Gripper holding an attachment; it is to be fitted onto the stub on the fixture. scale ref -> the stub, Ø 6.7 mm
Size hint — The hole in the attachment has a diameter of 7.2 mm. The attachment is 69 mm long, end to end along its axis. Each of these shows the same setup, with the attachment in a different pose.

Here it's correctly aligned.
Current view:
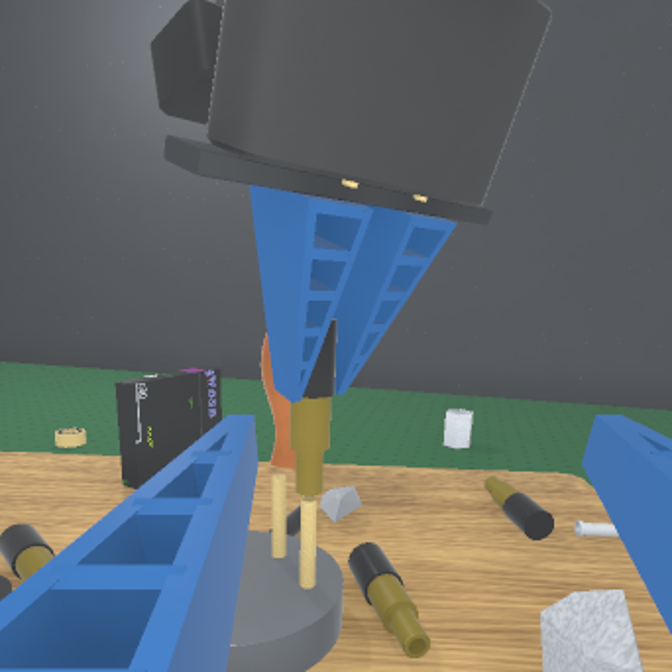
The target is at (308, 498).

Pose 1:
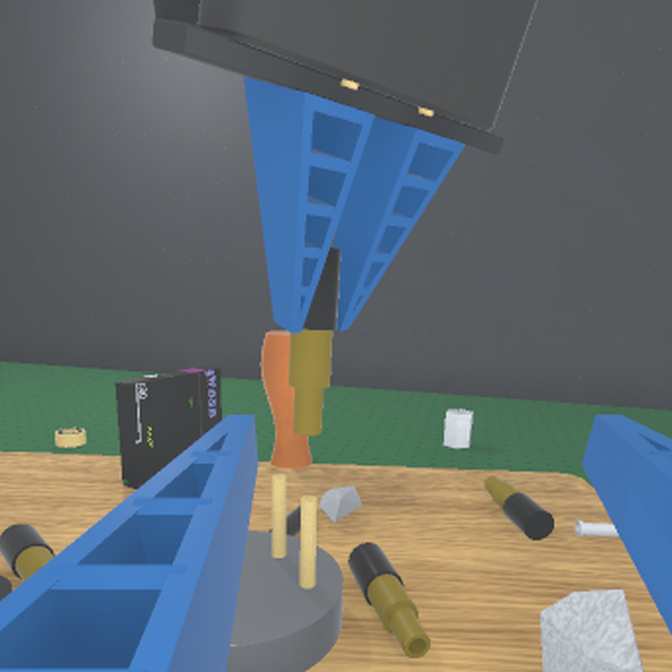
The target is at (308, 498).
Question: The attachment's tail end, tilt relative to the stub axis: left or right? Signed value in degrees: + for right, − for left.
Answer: +1
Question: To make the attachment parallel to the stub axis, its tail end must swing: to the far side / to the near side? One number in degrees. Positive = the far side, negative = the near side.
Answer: -1
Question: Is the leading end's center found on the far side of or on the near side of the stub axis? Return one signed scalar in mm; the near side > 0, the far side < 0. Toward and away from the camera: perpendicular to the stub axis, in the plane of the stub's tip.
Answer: +2
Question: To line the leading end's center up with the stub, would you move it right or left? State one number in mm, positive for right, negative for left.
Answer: +1

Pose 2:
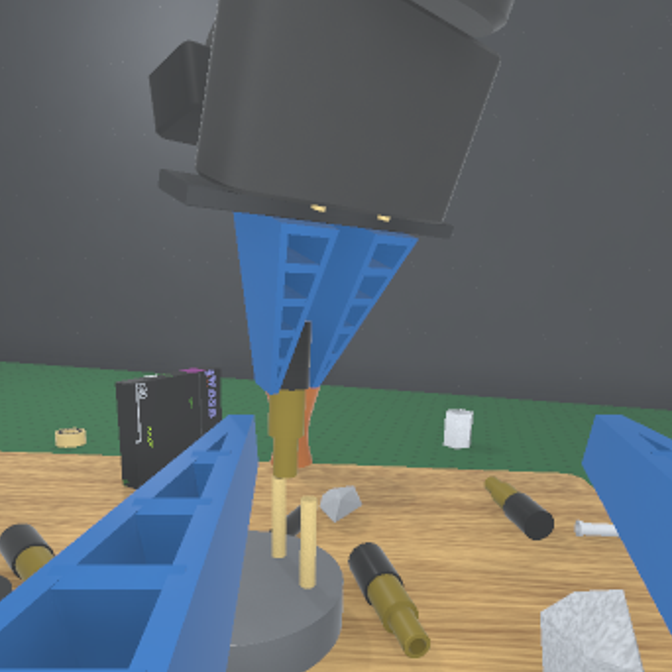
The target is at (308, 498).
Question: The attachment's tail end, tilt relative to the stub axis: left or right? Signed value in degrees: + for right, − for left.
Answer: +1
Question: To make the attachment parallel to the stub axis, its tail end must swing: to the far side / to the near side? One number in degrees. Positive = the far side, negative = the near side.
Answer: -1
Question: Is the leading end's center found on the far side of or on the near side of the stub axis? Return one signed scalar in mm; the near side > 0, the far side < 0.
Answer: -27
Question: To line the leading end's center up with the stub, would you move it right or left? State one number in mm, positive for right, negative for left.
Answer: +10

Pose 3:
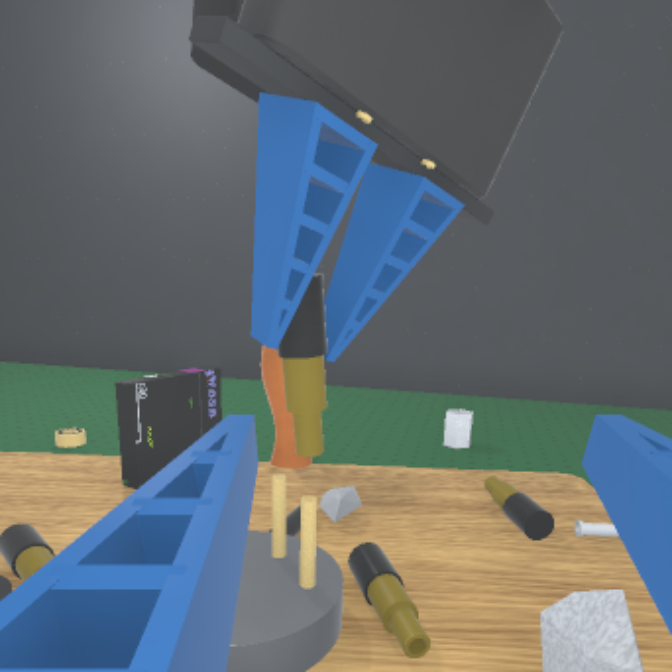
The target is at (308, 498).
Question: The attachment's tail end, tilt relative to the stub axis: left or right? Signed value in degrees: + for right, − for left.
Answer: -5
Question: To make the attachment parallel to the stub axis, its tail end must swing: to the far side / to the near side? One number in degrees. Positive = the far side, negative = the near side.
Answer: +5
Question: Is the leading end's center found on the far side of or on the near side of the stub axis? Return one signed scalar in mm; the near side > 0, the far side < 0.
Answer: -2
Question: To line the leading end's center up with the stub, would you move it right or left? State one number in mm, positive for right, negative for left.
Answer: 0

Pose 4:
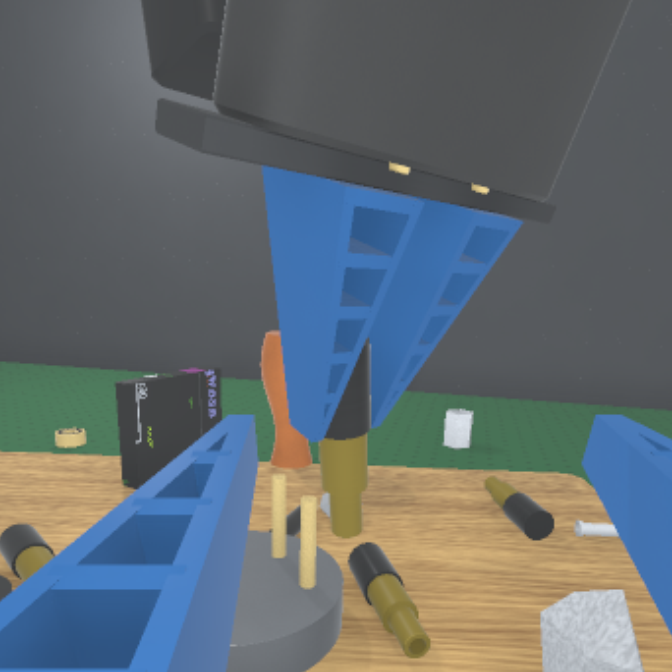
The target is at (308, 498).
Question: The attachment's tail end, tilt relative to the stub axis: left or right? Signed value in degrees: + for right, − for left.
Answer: -4
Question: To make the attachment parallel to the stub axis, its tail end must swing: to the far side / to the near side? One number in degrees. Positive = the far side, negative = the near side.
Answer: +11
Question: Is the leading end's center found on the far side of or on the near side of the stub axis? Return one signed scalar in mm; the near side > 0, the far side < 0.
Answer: +30
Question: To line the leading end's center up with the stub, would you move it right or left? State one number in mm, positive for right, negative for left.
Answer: -15
